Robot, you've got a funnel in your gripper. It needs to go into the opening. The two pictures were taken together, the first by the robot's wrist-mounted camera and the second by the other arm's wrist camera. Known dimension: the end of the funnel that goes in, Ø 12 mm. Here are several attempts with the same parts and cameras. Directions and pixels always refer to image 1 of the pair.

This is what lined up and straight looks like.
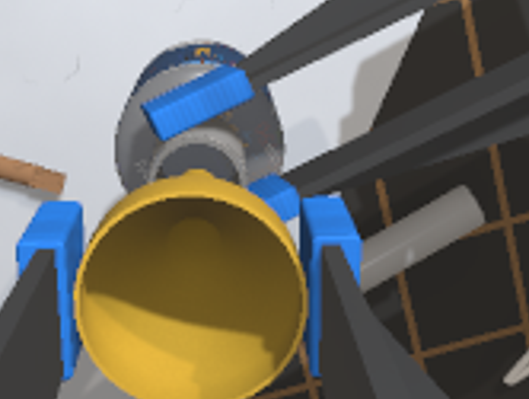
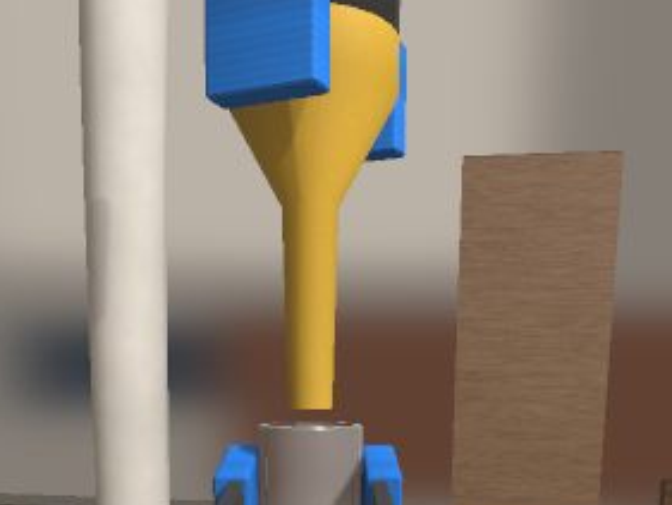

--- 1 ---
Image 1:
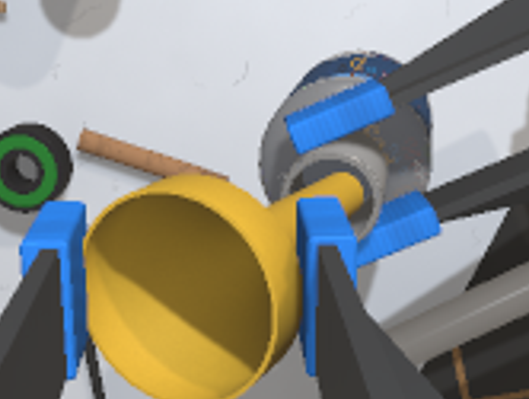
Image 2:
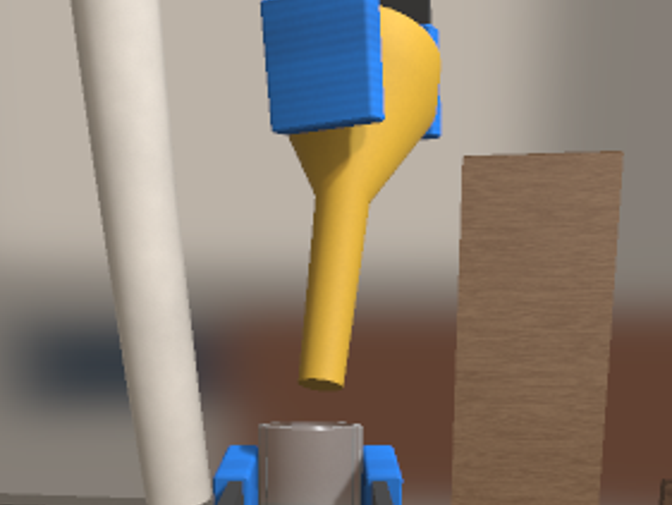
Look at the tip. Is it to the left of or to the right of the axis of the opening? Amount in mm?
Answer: 3.2 mm right
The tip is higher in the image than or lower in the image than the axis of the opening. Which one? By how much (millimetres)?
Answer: 4.0 mm higher
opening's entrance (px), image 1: (330, 201)
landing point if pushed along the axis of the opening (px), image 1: (345, 184)

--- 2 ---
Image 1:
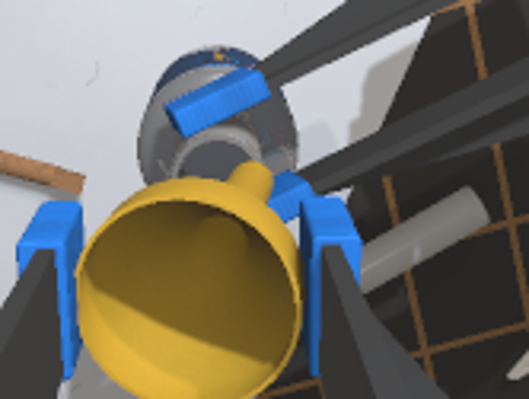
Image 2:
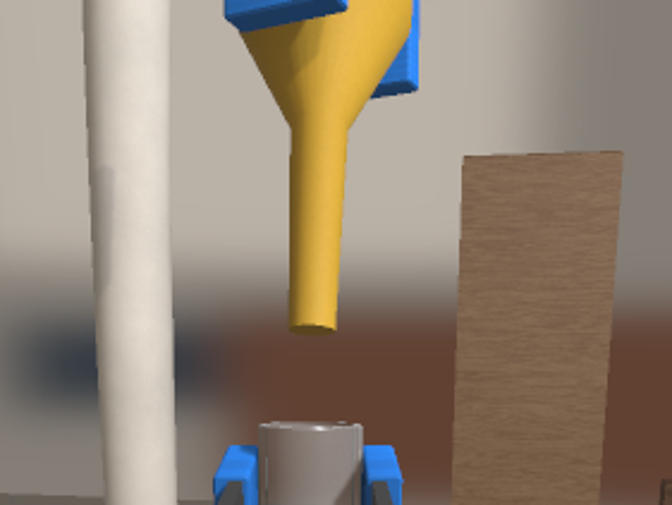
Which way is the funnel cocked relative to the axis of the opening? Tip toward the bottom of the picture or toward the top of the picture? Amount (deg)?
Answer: 2.5° up
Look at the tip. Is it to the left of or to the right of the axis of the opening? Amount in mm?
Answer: 7.6 mm right
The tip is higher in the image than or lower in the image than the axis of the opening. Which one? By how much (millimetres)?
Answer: 4.1 mm higher
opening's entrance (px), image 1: (217, 180)
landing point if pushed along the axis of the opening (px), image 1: (249, 163)

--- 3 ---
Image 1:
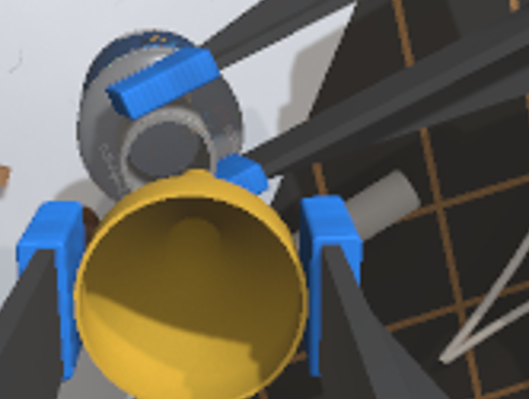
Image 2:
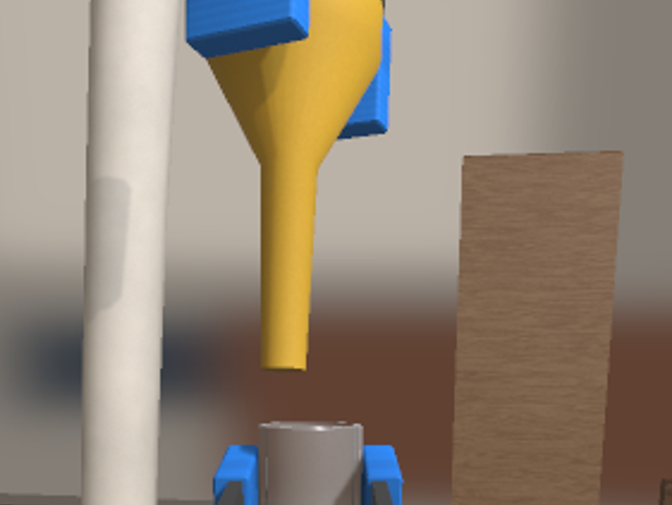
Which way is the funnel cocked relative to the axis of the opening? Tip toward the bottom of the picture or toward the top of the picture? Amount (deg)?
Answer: 0.5° up
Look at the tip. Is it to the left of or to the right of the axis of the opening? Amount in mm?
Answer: 5.7 mm right
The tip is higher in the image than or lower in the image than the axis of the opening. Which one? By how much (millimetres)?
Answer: 3.6 mm lower
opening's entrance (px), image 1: (168, 163)
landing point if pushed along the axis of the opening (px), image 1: (193, 178)

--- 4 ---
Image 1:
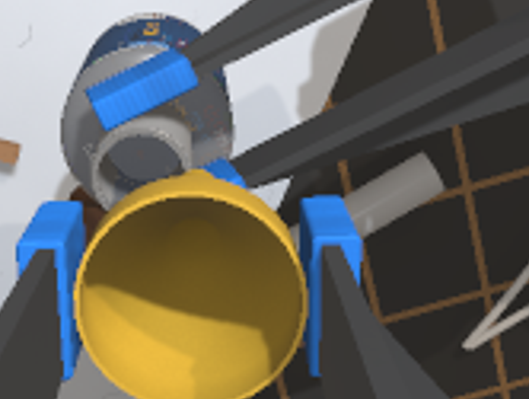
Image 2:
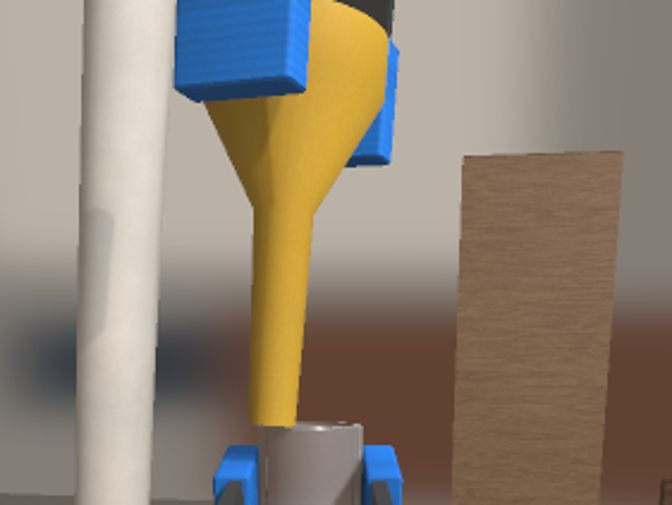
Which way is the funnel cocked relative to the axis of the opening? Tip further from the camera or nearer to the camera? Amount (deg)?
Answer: 3.3° further
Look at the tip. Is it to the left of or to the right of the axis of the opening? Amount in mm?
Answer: 12.5 mm right
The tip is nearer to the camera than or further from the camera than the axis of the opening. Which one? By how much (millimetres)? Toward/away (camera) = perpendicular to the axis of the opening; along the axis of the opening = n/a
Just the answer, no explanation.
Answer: 2.0 mm further
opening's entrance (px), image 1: (141, 177)
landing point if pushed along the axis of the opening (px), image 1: (197, 189)
